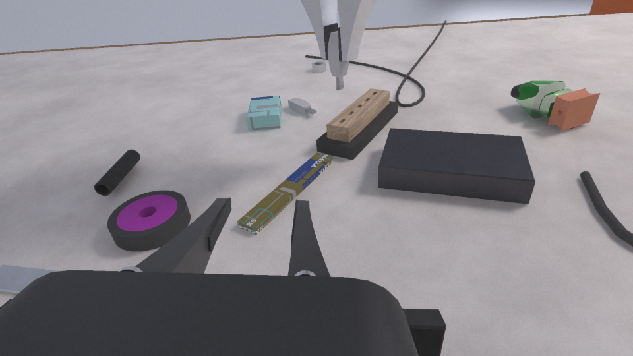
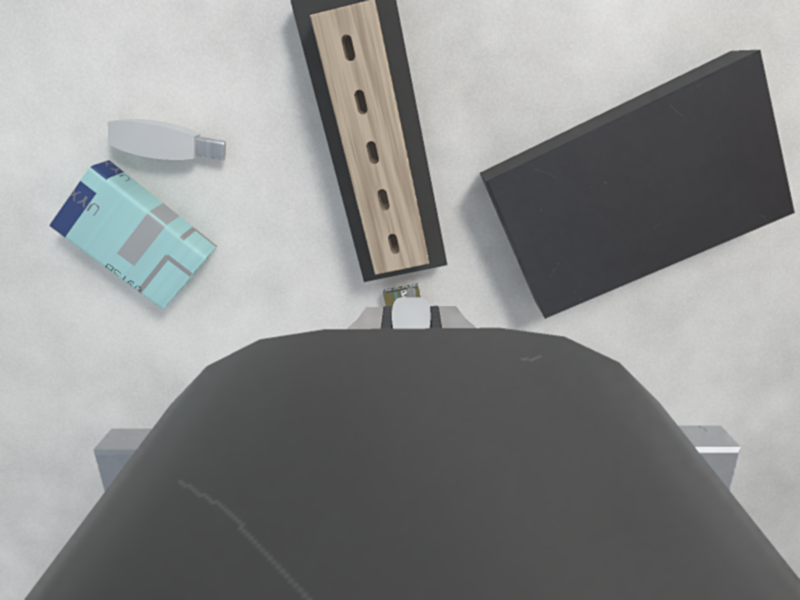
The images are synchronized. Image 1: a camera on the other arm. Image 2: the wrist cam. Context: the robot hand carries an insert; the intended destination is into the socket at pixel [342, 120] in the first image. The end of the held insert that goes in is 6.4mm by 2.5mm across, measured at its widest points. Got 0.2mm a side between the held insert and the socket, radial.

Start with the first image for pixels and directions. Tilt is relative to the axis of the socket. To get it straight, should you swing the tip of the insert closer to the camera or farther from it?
farther

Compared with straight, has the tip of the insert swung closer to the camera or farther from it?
closer

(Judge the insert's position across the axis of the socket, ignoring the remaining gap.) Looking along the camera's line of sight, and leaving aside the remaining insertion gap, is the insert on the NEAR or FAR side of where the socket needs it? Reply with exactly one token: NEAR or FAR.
NEAR

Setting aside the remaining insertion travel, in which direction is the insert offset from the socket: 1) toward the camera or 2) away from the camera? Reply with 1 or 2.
1

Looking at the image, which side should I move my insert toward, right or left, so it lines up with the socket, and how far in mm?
Right, 0.8 mm

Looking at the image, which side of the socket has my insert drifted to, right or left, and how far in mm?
Left, 0.8 mm

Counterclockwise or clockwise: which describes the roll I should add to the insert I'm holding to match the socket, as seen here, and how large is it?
Counterclockwise, 11°.

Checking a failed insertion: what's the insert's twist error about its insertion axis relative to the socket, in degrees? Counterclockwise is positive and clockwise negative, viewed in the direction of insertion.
-11°
